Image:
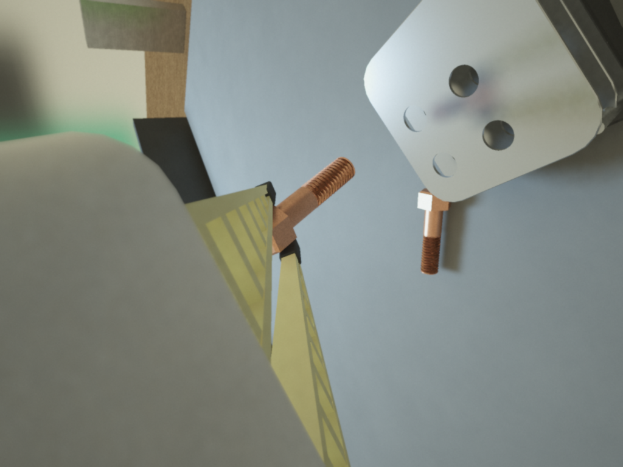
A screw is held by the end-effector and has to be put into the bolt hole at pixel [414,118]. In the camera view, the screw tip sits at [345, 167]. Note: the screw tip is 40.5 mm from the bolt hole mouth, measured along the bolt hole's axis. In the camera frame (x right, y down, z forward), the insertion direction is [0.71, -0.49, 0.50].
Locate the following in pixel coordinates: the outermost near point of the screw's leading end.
[352, 163]

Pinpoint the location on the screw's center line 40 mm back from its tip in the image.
[287, 214]

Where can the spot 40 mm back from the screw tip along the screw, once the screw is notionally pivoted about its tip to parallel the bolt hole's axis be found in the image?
[282, 205]

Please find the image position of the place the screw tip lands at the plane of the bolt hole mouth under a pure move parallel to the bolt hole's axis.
[396, 136]

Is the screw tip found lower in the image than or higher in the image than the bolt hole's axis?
lower

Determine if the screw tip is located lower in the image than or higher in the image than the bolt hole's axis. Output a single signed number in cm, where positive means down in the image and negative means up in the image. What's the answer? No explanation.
0.3

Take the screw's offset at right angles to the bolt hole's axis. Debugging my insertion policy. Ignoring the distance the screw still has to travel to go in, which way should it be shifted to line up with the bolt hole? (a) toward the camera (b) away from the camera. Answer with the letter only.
a

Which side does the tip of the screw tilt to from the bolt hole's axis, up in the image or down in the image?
up
